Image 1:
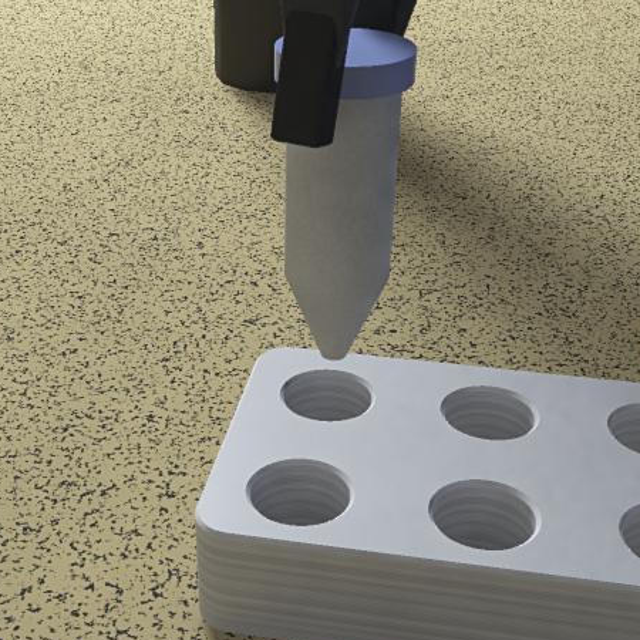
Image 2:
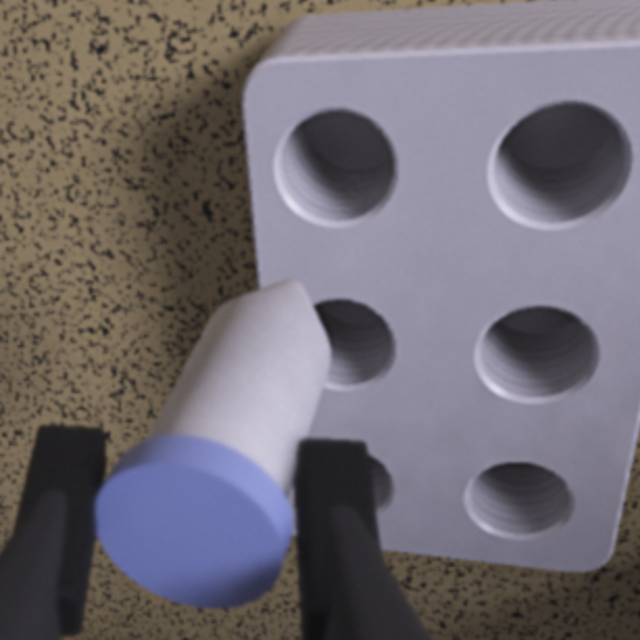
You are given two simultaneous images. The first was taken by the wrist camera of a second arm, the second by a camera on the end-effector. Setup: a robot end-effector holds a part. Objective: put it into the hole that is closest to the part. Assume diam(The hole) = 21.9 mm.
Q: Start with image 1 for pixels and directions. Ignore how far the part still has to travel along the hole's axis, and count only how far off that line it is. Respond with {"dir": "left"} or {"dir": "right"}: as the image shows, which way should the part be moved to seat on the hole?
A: {"dir": "left"}
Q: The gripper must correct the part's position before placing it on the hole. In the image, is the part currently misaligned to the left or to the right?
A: To the right
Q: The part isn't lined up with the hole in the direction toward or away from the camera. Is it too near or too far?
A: Too near
